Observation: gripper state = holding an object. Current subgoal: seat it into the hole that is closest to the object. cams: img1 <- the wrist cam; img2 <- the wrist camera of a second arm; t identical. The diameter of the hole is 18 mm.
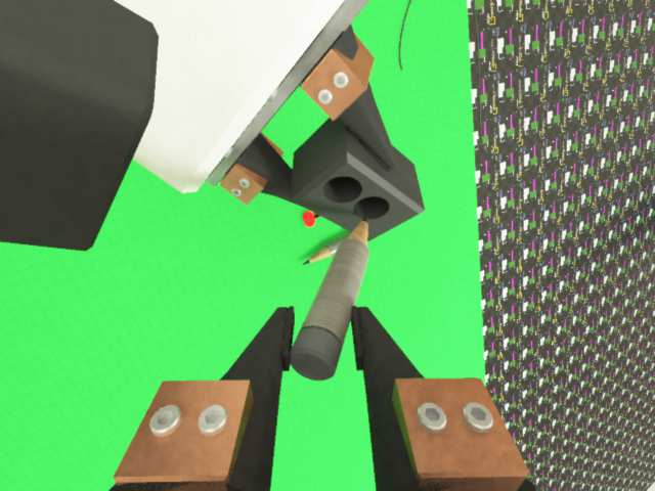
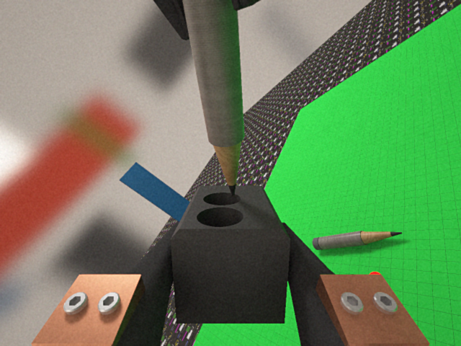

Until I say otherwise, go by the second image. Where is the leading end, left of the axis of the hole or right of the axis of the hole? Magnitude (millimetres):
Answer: right, 5 mm

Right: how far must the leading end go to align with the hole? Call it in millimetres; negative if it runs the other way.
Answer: -5

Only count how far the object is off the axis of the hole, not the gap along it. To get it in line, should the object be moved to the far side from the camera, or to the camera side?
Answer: To the camera side, 2 mm.

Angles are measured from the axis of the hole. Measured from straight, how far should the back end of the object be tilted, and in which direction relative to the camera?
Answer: 27.9°, away from the camera

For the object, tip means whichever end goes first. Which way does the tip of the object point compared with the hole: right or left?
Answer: Right

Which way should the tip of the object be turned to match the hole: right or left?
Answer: Left
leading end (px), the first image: (366, 217)
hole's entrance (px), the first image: (371, 208)
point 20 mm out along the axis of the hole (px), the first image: (375, 242)
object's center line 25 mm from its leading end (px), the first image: (356, 243)
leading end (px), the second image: (233, 194)
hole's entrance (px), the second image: (222, 198)
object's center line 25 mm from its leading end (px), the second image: (228, 152)
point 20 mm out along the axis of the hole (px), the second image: (221, 156)
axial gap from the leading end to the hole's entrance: 1 mm
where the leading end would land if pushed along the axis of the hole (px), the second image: (233, 196)
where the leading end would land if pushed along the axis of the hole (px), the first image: (366, 215)
